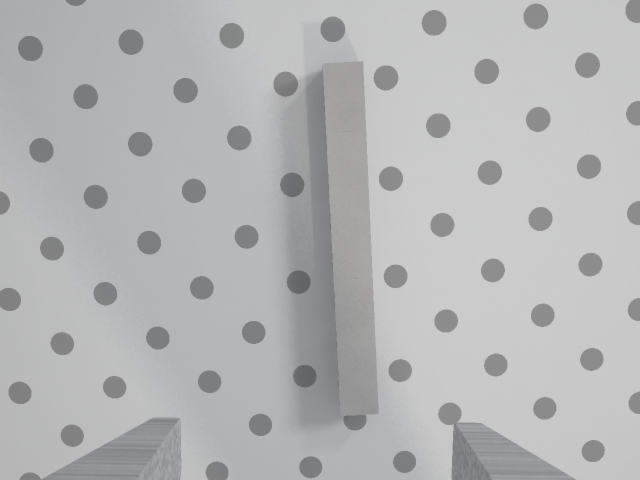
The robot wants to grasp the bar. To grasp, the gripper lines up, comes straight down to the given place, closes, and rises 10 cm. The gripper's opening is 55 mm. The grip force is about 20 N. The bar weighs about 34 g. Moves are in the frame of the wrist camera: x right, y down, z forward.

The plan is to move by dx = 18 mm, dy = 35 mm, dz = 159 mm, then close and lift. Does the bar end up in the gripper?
Yes.

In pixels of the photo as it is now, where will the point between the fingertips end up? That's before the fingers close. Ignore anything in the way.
(357, 407)
